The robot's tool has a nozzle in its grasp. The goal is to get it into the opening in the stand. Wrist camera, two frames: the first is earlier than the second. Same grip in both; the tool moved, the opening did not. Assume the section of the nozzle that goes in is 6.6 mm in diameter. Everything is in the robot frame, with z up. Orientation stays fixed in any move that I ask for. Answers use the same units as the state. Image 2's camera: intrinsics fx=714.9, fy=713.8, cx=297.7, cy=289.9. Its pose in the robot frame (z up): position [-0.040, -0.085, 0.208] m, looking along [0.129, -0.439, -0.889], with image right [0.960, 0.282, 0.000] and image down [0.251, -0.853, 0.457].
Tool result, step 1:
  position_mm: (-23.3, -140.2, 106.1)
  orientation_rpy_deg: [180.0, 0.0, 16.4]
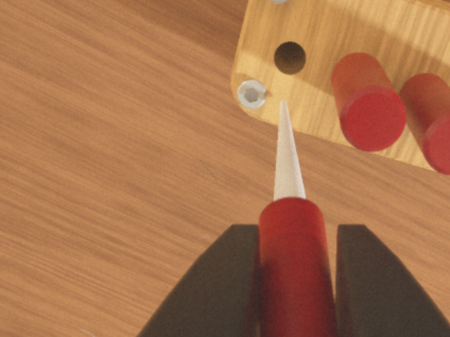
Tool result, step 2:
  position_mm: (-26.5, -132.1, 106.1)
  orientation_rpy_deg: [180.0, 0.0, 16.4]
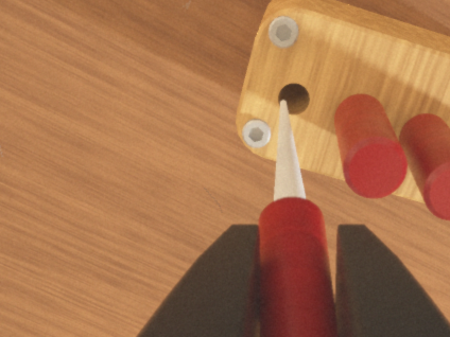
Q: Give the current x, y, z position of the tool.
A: (-26.5, -132.1, 106.1)
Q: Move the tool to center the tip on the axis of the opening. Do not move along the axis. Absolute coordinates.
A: (-24.4, -131.1, 106.1)
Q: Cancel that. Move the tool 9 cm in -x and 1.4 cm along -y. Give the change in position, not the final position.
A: (-90.0, -14.0, 0.0)
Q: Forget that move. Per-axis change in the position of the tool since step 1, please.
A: (-3.2, 8.1, 0.0)
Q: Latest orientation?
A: [180.0, 0.0, 16.4]
